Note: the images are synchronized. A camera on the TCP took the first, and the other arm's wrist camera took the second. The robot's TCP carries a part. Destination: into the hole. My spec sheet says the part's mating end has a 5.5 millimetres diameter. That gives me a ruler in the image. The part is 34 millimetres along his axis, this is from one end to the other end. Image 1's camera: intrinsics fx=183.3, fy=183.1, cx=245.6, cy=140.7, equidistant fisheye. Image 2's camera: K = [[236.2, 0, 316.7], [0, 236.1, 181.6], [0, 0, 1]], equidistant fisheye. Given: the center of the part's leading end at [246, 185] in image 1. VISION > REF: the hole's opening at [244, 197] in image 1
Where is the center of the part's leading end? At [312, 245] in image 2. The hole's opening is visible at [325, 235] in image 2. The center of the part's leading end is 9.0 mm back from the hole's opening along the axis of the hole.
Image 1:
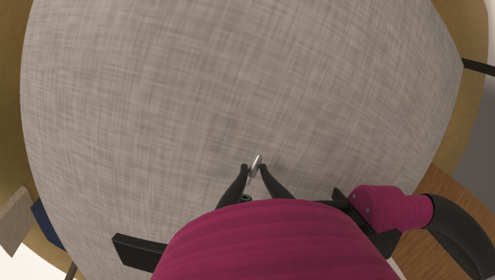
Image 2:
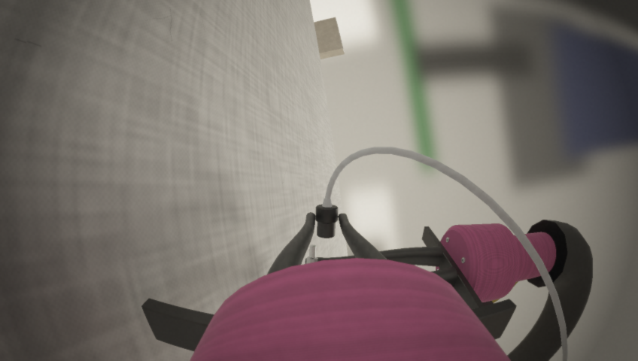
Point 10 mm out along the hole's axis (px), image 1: [246, 188]
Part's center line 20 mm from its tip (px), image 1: [254, 167]
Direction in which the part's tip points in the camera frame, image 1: [-0.38, 0.91, 0.17]
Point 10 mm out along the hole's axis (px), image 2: [325, 247]
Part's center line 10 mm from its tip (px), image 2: [312, 256]
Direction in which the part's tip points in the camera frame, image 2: [0.05, -0.99, 0.09]
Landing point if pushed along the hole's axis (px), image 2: [313, 234]
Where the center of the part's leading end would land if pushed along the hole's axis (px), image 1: [244, 192]

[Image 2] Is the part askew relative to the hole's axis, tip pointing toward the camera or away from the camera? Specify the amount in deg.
11° away

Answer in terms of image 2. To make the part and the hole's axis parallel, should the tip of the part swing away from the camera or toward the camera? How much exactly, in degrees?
11° toward

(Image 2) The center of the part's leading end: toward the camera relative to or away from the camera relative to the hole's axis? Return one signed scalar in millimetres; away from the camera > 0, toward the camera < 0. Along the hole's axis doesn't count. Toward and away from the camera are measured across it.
0.8

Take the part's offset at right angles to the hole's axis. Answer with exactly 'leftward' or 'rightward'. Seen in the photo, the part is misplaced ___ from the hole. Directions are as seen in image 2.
leftward

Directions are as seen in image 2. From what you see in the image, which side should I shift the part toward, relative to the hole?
The right
